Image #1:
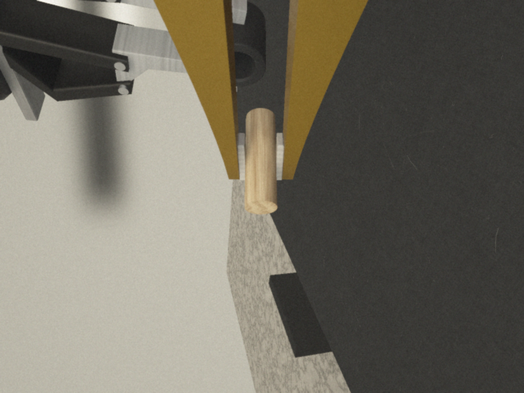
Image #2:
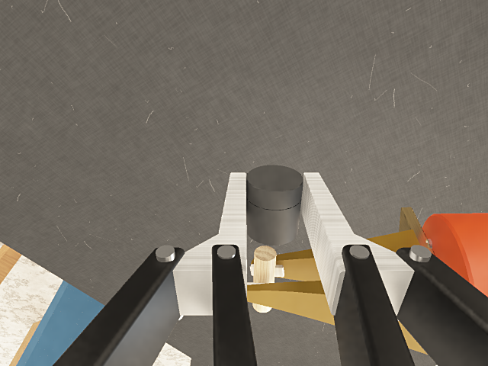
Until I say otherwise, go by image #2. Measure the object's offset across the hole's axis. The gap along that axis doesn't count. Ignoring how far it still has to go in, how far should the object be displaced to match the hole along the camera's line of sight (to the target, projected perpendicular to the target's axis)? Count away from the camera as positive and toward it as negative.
-9.4 mm
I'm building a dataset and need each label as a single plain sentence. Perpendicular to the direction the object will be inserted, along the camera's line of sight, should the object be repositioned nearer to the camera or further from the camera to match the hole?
It should be repositioned nearer to the camera.
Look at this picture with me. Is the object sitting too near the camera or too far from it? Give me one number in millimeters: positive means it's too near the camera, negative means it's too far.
-9.4 mm
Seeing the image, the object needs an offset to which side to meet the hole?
The right
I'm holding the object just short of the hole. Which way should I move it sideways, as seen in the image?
Right.
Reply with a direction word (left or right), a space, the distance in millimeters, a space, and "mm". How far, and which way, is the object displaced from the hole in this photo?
left 2.4 mm
